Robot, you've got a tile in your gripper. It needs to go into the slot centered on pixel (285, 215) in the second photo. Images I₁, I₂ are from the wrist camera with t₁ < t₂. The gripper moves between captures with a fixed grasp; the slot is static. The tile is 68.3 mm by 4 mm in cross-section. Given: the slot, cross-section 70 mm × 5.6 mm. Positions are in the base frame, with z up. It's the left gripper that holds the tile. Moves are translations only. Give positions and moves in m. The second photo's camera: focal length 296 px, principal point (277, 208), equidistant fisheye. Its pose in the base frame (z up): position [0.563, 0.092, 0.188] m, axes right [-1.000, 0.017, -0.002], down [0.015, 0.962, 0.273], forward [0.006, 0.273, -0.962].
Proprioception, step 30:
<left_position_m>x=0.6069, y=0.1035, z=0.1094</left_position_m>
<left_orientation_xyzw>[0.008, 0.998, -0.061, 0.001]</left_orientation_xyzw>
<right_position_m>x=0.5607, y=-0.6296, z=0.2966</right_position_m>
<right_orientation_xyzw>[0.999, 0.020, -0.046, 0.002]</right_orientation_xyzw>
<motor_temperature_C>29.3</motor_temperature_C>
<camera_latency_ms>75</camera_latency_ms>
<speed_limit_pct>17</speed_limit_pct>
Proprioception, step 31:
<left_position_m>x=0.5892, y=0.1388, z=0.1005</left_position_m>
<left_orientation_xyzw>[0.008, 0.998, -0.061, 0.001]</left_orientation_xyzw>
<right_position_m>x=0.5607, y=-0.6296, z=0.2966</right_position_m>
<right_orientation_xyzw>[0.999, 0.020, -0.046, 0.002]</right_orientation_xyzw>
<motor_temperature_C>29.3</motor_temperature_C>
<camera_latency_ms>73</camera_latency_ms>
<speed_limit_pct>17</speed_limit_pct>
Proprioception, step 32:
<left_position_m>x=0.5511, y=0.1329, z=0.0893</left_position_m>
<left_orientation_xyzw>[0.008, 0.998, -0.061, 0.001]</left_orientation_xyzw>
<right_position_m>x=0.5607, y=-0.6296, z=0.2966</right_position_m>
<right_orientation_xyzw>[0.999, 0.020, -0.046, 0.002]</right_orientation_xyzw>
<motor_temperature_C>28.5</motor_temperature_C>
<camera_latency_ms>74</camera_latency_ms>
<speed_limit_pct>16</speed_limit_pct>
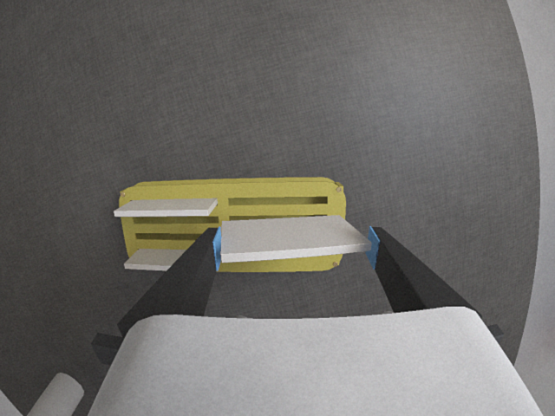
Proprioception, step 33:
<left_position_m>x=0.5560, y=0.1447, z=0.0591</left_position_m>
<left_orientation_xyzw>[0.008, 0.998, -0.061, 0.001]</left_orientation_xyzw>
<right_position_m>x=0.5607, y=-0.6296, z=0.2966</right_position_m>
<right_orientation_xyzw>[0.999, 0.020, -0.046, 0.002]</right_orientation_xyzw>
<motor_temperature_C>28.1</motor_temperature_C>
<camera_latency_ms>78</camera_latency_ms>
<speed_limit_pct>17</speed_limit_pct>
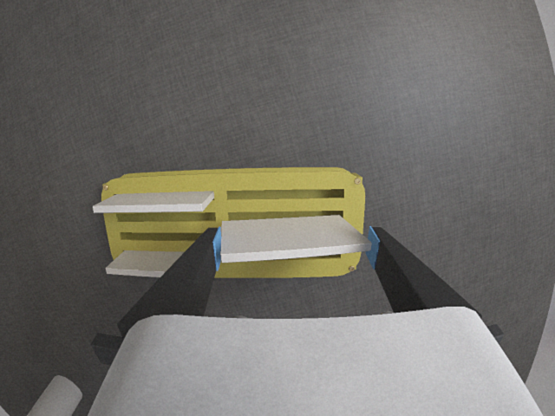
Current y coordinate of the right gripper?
-0.6296
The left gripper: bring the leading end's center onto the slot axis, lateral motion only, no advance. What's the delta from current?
x=-0.0021, y=-0.0004, z=0.0000
